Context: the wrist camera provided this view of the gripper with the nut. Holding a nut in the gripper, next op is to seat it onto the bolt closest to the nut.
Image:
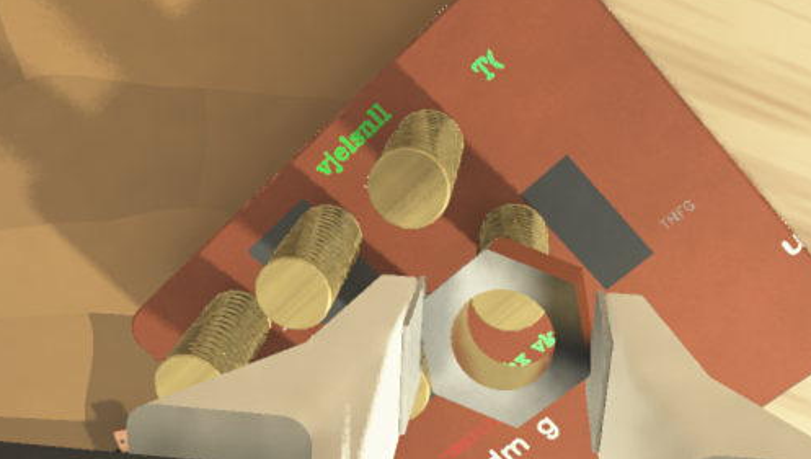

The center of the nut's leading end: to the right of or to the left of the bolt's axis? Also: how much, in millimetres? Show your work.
Leading end at [514, 319], bolt at [509, 295]
Gap along the axis ≈ 18.4 mm
Pushed straight on, it lands at [516, 280]
Its miss has a component of 6.5 px to the right
Scale that way ≈ 5.23 px/mm
Offset = 6.5 / 5.23 = 1.2 mm
=> right, 1.2 mm

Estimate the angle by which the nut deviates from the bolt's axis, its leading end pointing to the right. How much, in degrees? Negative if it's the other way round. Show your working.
Leading end at [514, 319]
10 mm back along its center line: [505, 334]
If it were straight, that would be at [513, 344]
The difference has a component of 8.1 px to the left
At about 6.17 px/mm, that's 8.1 / 6.17 = 1.3 mm
Its rear end leans asin(1.3 / 10) = 7° that way, so its leading end points to the right
=> 7

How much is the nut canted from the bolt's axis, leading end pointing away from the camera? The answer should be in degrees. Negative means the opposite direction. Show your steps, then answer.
Leading end at [514, 319]
10 mm back along its center line: [505, 334]
If it were straight, that would be at [513, 344]
The difference has a component of 8.6 px nearer to the camera
At about 5.58 px/mm, that's 8.6 / 5.58 = 1.5 mm
Its rear end leans asin(1.5 / 10) = 9° that way, so its leading end points further from the camera
=> 9

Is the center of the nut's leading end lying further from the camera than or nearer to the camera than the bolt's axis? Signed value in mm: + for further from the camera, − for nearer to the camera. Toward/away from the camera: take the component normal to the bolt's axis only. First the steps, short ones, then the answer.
Leading end at [514, 319], bolt at [509, 295]
Gap along the axis ≈ 18.4 mm
Pushed straight on, it lands at [516, 280]
Its miss has a component of 15.3 px nearer to the camera
Scale that way ≈ 4.86 px/mm
Offset = 15.3 / 4.86 = 3.1 mm
=> -3.1

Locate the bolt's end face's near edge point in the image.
[511, 260]

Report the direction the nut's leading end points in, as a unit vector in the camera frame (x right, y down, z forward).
[0.21, -0.25, 0.95]

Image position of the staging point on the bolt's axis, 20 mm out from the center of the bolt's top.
[506, 339]

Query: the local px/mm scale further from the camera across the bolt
4.8

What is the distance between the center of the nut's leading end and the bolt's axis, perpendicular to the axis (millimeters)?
3.4 mm
